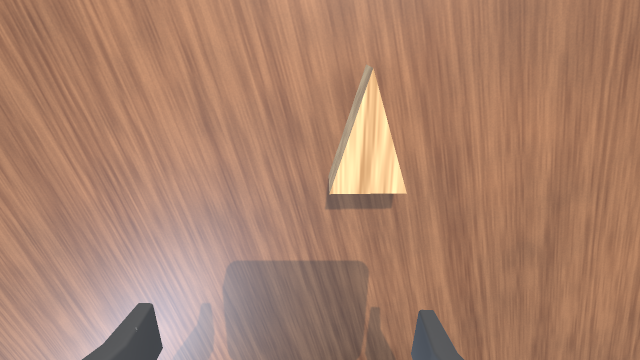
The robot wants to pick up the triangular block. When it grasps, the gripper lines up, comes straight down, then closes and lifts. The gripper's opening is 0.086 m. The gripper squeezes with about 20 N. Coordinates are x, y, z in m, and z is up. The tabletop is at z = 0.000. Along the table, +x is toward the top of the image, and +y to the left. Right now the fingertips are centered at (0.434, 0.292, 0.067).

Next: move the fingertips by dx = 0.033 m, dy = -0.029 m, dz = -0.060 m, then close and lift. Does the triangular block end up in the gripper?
Yes.

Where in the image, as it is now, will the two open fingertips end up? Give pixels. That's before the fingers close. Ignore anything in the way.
(267, 171) and (452, 175)

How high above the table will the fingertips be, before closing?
0.007 m

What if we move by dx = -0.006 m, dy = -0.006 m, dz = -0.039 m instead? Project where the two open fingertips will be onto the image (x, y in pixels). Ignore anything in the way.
(213, 268) and (403, 272)

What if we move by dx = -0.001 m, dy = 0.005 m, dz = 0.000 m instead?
(144, 329) and (399, 335)

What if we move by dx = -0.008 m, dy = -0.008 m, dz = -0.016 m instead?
(201, 310) and (422, 315)

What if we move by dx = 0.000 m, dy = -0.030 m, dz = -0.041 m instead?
(267, 254) and (458, 259)

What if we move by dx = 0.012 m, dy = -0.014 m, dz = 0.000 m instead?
(195, 299) and (463, 306)
